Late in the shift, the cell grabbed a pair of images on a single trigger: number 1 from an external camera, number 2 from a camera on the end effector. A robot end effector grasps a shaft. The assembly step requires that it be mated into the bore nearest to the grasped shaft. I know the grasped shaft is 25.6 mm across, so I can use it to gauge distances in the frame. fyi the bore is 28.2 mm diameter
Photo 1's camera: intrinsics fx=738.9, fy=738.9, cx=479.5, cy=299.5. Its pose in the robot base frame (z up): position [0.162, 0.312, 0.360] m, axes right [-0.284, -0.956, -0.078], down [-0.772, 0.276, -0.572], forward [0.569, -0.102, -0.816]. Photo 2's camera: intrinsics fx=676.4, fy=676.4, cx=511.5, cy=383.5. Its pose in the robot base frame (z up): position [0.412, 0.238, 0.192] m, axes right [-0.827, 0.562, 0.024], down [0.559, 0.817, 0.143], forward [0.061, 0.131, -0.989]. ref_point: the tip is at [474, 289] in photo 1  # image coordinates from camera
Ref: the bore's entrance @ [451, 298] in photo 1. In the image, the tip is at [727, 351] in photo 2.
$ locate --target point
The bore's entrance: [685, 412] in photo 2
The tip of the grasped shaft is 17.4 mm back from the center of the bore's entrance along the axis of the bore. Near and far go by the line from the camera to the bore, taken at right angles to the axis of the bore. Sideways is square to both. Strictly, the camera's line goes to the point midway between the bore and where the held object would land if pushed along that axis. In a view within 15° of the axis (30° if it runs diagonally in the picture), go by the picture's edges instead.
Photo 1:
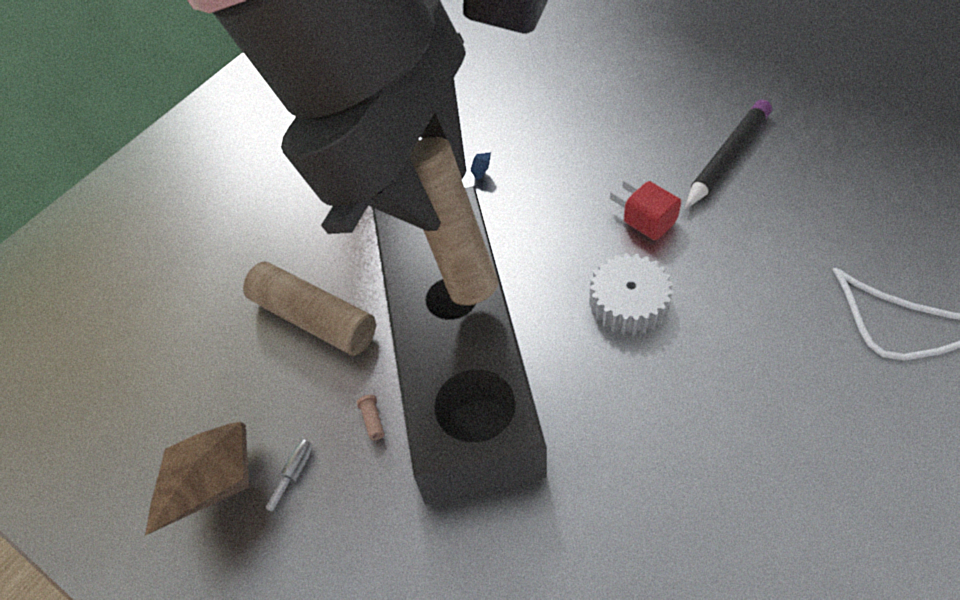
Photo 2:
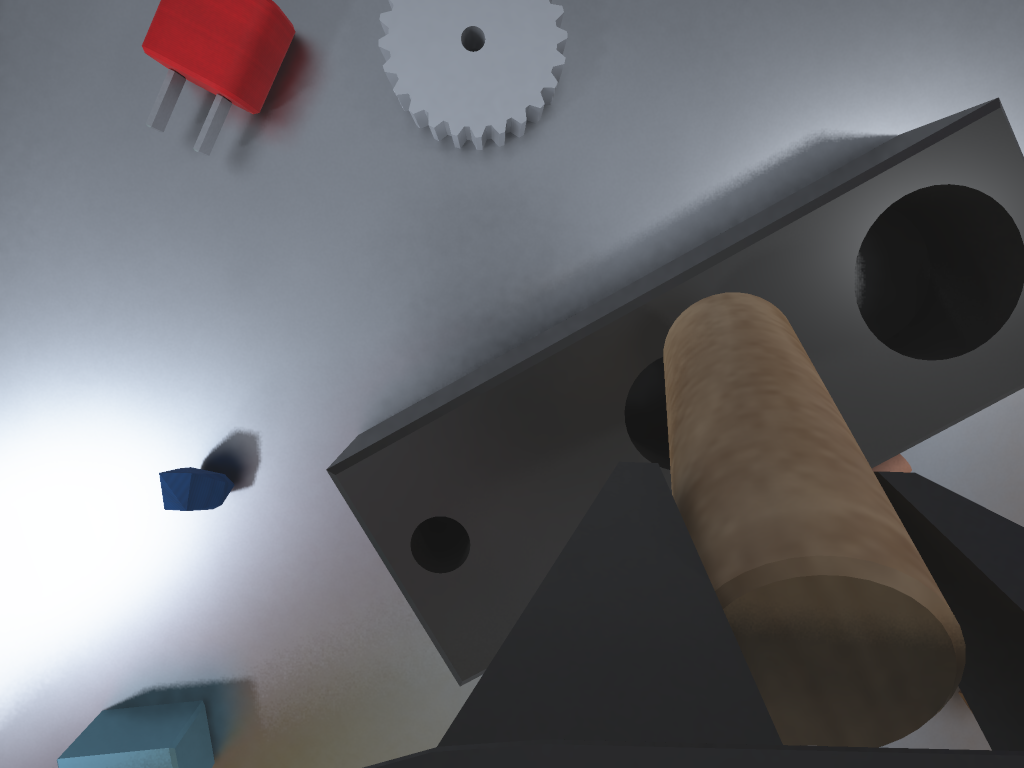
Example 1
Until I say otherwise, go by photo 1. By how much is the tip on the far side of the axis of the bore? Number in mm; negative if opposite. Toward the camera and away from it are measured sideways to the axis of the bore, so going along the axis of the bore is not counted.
-10
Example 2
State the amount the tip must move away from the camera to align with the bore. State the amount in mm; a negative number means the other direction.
10
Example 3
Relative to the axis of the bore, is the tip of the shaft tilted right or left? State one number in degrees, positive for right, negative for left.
9.9
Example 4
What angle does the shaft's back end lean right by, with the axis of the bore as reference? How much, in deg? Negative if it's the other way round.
-9.9
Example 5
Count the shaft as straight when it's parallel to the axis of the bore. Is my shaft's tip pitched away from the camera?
No.
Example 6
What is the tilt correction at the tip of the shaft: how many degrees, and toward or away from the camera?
18.0° away from the camera
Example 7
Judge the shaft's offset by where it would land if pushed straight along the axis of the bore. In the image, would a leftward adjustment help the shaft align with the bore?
Yes
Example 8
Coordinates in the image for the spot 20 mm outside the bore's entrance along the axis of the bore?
[447, 275]
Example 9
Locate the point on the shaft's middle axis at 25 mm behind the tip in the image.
[459, 250]
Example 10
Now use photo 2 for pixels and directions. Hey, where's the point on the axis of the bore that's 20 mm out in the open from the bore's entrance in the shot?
[712, 430]
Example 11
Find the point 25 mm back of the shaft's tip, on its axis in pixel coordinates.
[743, 406]
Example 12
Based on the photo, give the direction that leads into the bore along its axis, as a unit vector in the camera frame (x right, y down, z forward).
[-0.02, -0.14, 0.99]
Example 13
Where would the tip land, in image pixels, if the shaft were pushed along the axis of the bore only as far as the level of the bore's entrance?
[701, 344]
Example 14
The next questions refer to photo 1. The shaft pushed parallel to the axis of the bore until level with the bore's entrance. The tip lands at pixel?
[477, 309]
